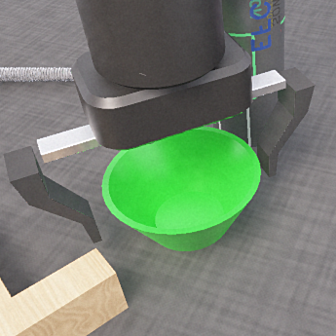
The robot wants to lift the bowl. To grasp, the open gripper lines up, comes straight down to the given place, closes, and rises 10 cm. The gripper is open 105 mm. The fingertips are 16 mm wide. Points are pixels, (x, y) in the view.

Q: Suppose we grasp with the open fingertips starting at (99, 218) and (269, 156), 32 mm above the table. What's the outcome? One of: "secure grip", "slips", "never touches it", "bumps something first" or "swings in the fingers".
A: secure grip
